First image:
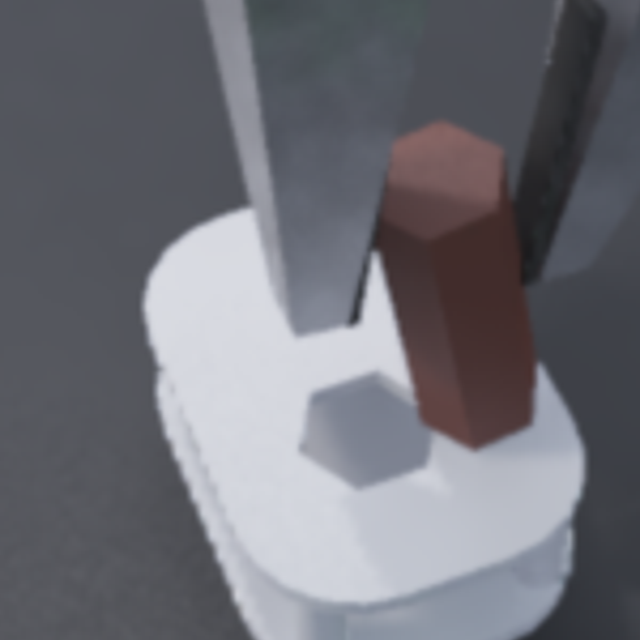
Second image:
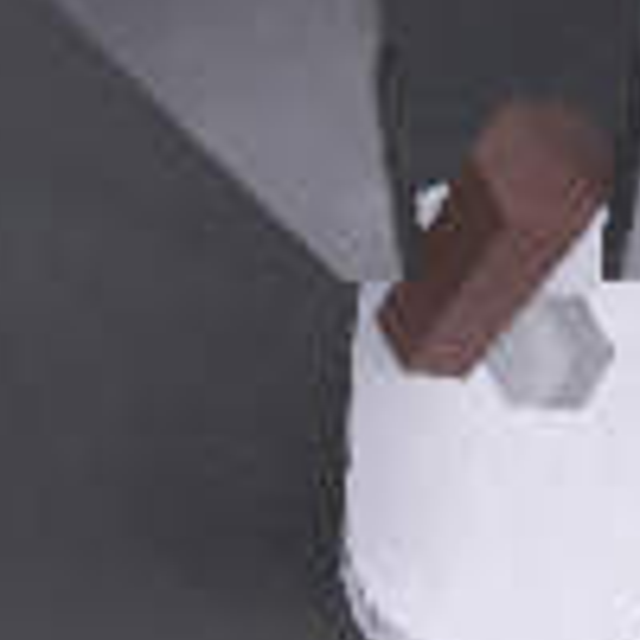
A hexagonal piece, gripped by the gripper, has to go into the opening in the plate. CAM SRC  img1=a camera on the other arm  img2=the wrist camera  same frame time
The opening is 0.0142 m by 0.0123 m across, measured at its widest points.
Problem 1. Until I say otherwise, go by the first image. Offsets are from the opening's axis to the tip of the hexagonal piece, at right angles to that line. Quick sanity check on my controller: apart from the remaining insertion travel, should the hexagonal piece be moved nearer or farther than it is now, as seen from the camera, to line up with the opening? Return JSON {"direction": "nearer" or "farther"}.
{"direction": "nearer"}

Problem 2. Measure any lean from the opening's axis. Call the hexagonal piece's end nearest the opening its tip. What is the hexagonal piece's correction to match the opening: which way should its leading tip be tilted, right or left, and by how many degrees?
Left, 8 degrees

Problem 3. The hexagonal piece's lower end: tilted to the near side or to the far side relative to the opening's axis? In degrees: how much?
far side, 4°

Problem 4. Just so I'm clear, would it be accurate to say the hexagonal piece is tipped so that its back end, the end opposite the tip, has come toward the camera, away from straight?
Yes

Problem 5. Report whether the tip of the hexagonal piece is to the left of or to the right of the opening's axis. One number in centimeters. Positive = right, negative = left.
1.04

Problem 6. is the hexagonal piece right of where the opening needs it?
yes
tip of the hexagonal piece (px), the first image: (479, 396)
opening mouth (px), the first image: (368, 429)
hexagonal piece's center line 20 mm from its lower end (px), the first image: (454, 275)
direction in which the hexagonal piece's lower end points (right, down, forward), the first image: [0.16, 0.57, 0.81]
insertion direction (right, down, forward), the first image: [0.01, 0.63, 0.78]
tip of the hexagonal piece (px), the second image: (435, 324)
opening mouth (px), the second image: (544, 349)
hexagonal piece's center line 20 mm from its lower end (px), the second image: (496, 237)
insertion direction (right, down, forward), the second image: [-0.14, 0.34, 0.93]
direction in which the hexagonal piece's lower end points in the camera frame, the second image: [-0.30, 0.33, 0.89]
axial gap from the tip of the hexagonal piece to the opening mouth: 0.12 cm
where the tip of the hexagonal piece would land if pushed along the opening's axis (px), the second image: (434, 329)
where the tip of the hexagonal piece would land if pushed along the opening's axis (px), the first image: (478, 403)
